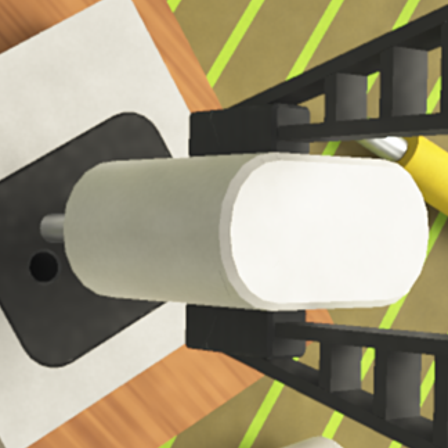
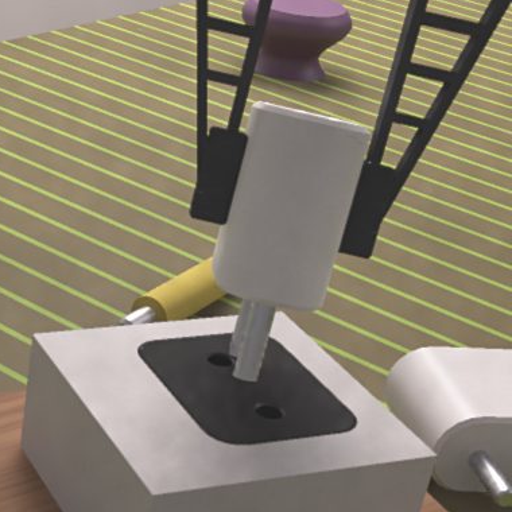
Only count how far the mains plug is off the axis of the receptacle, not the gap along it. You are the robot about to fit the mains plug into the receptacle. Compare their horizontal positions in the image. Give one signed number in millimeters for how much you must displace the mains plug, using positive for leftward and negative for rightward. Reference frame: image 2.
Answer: -1.1 mm
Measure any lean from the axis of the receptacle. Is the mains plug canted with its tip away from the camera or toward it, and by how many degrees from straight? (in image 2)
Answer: Tip toward the camera, 16.8°
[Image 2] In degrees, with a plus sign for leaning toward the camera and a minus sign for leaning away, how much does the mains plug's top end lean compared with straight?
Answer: -16.8°
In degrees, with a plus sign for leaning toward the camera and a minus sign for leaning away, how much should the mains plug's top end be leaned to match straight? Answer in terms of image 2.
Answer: +16.8°
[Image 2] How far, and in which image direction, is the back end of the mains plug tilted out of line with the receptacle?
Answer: 3.3° to the right
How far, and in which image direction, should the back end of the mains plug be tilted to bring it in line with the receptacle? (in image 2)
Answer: 3.3° to the left
